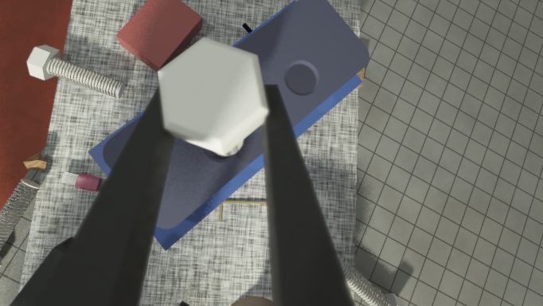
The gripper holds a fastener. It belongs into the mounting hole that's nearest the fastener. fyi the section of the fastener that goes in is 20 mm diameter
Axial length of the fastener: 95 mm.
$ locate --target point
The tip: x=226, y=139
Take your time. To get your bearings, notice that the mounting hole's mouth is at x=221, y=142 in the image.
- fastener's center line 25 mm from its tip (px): x=223, y=131
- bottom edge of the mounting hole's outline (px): x=221, y=159
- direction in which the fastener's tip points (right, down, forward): [0.00, 0.23, 0.97]
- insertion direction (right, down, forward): [-0.15, 0.17, 0.97]
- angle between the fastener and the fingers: 51.7°
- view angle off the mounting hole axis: 7.2°
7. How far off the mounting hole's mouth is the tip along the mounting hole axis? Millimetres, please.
Unclear when looking along the axis: probably 14 to 38 mm. A side view would help.
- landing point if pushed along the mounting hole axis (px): x=221, y=143
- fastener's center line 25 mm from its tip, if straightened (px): x=231, y=134
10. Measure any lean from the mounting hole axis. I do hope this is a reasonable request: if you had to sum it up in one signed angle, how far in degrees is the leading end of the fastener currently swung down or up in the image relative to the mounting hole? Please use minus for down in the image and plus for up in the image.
-3.5°
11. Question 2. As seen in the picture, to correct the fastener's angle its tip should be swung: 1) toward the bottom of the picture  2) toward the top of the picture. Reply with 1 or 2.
2
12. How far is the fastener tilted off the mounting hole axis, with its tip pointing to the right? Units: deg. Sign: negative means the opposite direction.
+8.6
